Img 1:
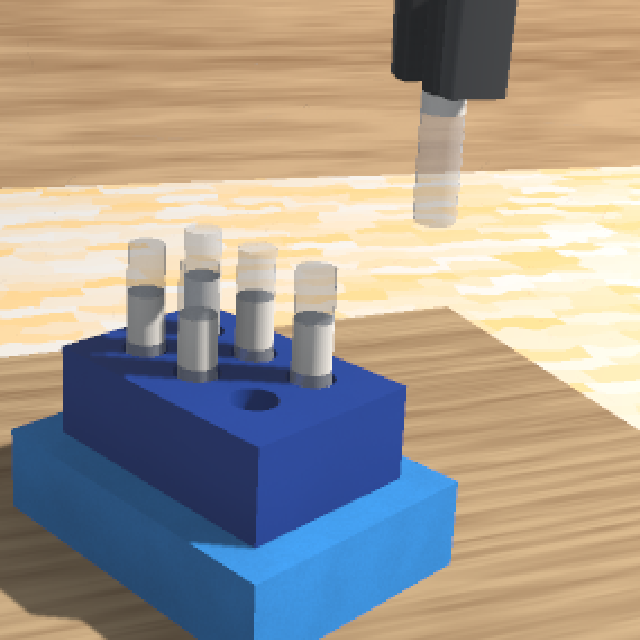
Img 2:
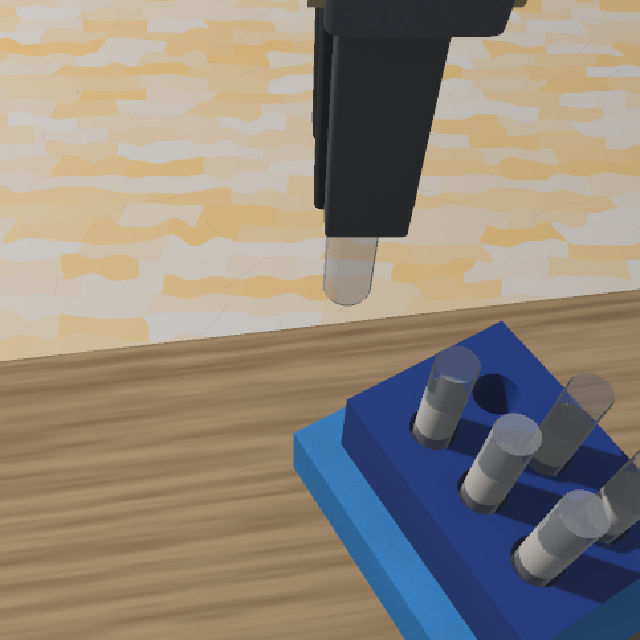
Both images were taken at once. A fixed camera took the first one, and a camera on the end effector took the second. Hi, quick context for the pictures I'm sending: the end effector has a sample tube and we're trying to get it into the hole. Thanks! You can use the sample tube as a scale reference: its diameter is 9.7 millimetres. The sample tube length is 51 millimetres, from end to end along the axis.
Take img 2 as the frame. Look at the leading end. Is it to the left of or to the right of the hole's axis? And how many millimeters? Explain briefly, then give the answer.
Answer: Leading end at (346, 289), hole at (496, 393)
Gap along the axis ≈ 41.4 mm
Pushed straight in, it lands at (335, 395)
Its miss has a component of 153.6 px left
Scale that way ≈ 3.97 px/mm
Offset = 153.6 / 3.97 = 38.7 mm
Answer: 38.7 mm left
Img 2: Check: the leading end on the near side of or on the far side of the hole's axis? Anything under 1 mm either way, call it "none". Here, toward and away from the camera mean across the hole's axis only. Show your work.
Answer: Img 2: leading end at (346, 289), hole at (496, 393)
Img 1: leading end at (434, 221), hole at (253, 399)
Let g be the gap along the axis, d the offset away from img 2's camera, and s the offset to the right in img 2
s ≈ -38.7 mm
In img 2 it looks 6.9 mm out along the axis: 0.58 g + 0.8 d + 0.15 s = 6.9
In img 1 it looks 42.5 mm out along the axis: 0.9 g - 0.43 d + 0.02 s = 42.5
Solving: g = 41.3 mm, d = -14.1 mm
Answer: near side
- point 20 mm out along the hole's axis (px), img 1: (256, 319)
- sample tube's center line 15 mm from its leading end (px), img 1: (439, 158)
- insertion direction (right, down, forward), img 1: [0.00, 0.96, 0.29]
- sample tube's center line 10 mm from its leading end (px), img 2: (350, 254)
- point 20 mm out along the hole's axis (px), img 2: (518, 348)
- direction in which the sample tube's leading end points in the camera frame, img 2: [0.00, 0.51, 0.86]
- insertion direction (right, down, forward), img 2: [0.00, 0.50, 0.86]
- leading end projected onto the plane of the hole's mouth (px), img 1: (420, 387)
